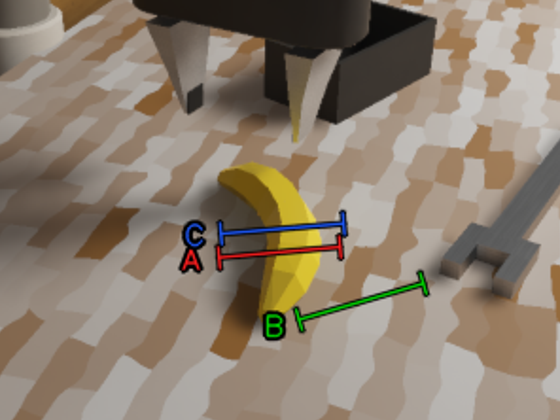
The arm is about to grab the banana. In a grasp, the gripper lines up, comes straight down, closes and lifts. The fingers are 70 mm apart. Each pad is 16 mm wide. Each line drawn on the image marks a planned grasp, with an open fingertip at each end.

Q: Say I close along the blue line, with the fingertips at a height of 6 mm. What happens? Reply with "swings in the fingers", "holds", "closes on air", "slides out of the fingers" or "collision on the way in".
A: holds
